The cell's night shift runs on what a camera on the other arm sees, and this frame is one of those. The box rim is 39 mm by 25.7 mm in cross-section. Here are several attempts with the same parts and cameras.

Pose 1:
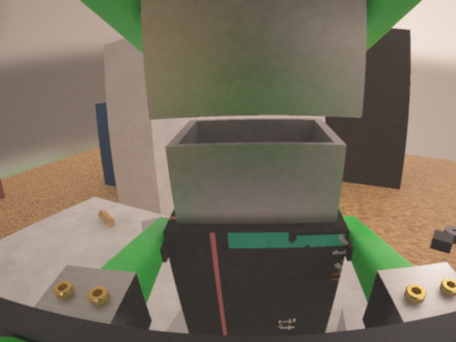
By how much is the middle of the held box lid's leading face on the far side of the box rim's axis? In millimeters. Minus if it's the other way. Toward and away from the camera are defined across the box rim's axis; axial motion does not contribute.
0.0

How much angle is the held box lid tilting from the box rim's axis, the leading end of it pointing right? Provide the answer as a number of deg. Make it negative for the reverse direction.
0
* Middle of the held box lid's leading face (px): (255, 103)

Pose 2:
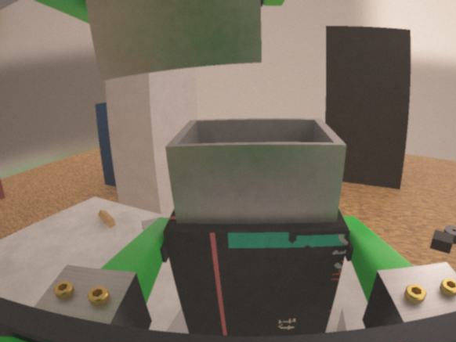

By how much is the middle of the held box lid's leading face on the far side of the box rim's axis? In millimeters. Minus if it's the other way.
+20.6

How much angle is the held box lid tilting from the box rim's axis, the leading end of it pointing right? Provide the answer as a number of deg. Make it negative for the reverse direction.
+2
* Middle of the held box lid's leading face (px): (184, 57)
